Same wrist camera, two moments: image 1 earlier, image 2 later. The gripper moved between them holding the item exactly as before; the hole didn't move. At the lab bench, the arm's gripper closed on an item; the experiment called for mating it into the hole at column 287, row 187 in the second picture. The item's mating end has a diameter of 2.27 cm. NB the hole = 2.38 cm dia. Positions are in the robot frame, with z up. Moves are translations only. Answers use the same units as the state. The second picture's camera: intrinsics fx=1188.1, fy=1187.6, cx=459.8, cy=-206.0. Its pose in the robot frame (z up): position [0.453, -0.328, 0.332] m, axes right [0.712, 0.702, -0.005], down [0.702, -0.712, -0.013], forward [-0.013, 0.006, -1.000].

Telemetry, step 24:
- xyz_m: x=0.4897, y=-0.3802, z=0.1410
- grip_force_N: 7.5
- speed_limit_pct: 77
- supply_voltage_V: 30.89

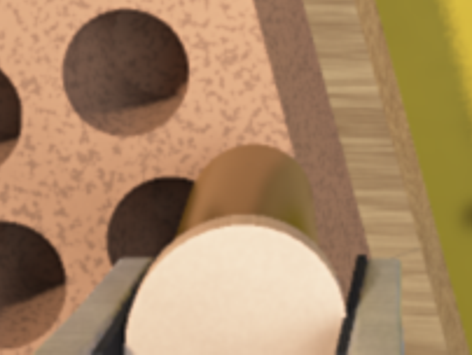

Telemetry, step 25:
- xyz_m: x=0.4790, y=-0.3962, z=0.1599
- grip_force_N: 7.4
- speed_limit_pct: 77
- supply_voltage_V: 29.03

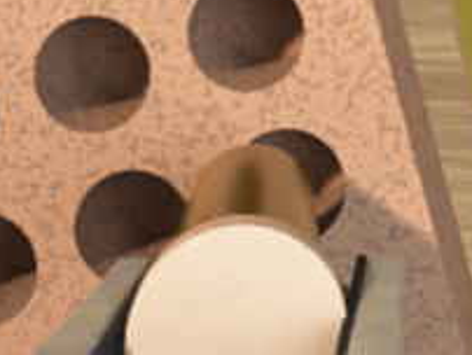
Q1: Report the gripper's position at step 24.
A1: x=0.4897, y=-0.3802, z=0.1410
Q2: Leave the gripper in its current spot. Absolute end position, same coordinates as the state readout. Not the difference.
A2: x=0.4790, y=-0.3962, z=0.1599
